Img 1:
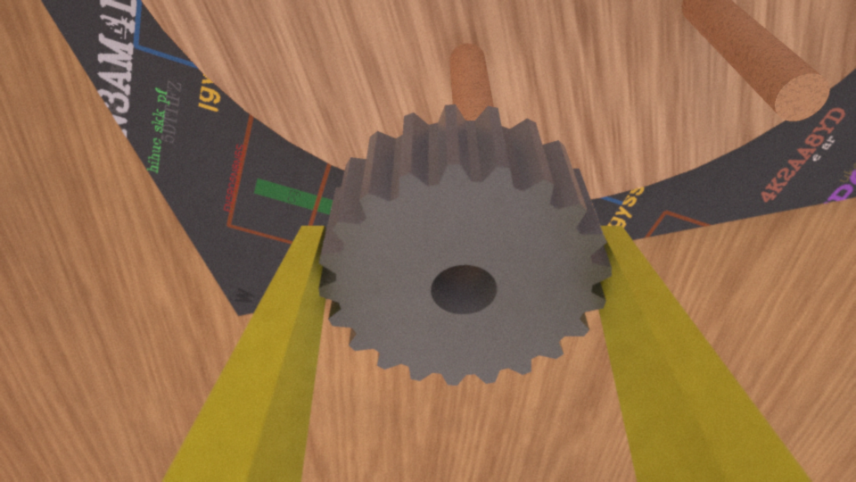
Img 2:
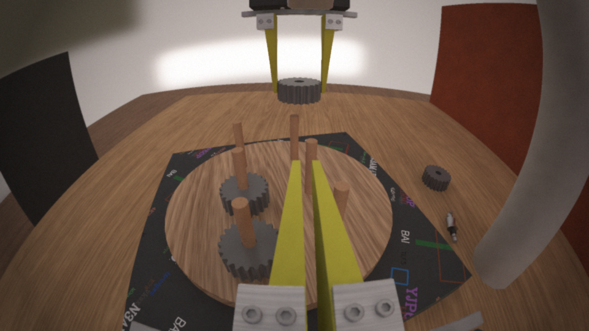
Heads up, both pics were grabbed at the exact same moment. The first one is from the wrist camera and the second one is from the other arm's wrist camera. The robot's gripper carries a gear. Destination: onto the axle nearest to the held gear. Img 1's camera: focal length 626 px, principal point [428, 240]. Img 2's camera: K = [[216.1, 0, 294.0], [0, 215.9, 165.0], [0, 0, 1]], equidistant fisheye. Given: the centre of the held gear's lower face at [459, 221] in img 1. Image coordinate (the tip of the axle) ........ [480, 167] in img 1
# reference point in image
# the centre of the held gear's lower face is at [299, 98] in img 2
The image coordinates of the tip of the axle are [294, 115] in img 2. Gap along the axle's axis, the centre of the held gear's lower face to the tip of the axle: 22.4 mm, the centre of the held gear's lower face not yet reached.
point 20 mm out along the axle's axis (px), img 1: [487, 219]
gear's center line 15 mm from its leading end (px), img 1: [462, 270]
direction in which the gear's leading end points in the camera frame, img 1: [0.00, -0.61, 0.79]
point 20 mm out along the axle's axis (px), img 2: [294, 99]
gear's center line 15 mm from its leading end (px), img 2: [299, 85]
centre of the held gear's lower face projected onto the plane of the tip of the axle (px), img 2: [299, 116]
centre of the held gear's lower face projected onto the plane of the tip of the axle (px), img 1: [455, 162]
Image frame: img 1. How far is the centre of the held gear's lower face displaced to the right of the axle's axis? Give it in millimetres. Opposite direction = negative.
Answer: -5.6
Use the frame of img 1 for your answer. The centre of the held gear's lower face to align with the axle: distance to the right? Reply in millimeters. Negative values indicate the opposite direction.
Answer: 5.6
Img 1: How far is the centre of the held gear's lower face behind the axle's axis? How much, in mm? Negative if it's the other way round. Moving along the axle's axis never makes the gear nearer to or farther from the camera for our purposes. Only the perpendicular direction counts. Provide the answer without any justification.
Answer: -2.2
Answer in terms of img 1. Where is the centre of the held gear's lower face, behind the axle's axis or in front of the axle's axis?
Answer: in front
